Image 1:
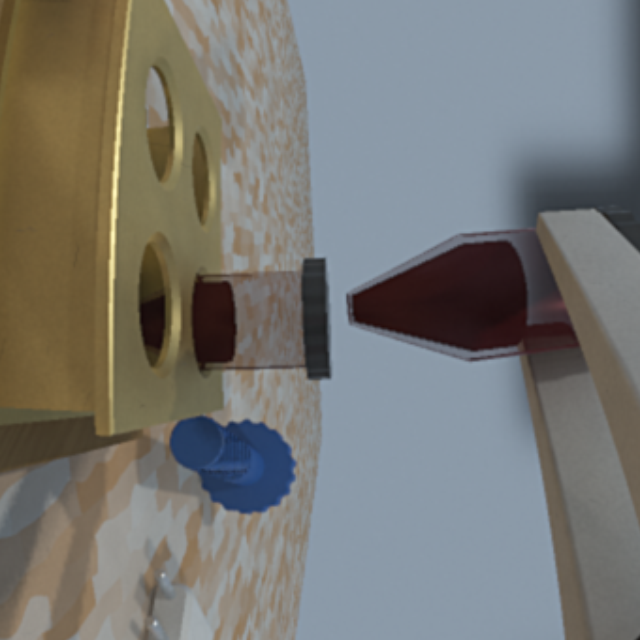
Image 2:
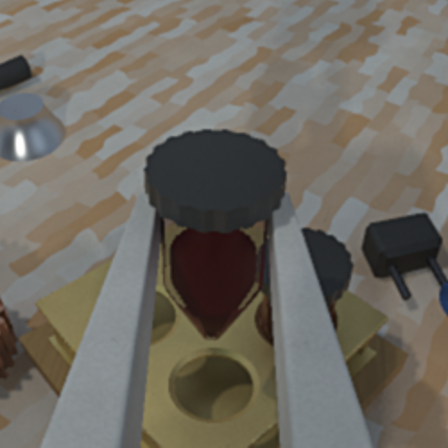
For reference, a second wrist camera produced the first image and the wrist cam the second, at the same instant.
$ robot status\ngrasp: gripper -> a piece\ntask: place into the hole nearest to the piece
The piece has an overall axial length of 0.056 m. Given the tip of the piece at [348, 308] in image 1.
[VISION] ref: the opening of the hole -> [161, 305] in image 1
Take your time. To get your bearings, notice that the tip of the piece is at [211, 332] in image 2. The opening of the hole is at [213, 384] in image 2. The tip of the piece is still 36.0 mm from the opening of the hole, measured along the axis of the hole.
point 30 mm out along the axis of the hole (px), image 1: [316, 299]
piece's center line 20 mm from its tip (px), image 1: [453, 299]
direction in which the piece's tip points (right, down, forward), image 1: [-1.00, 0.08, -0.03]
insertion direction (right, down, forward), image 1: [-1.00, 0.05, 0.06]
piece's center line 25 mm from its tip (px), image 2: [213, 268]
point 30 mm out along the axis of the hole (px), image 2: [212, 334]
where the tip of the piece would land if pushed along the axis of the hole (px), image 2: [213, 392]
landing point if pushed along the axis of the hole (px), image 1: [158, 315]
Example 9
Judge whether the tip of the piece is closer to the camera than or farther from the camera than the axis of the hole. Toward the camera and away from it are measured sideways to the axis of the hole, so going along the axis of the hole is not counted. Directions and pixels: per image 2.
closer
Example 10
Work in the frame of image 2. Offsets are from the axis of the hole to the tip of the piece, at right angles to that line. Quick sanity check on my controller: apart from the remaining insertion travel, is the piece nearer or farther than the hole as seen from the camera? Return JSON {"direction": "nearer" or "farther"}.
{"direction": "nearer"}
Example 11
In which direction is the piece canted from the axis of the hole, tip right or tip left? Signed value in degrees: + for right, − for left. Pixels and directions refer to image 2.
-2
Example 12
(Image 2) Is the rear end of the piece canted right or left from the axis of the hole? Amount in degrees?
2 deg right
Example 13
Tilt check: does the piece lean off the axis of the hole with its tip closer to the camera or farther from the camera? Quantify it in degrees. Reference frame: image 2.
5 deg closer
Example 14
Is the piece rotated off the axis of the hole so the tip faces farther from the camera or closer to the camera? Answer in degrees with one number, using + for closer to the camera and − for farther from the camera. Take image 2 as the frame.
5
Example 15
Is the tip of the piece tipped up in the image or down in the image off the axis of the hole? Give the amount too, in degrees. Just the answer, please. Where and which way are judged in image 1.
2 deg down
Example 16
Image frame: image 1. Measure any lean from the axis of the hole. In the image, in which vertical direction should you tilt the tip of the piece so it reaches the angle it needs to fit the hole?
Up
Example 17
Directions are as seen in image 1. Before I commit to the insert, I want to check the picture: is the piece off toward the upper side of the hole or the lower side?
It's off toward the lower side in the picture.
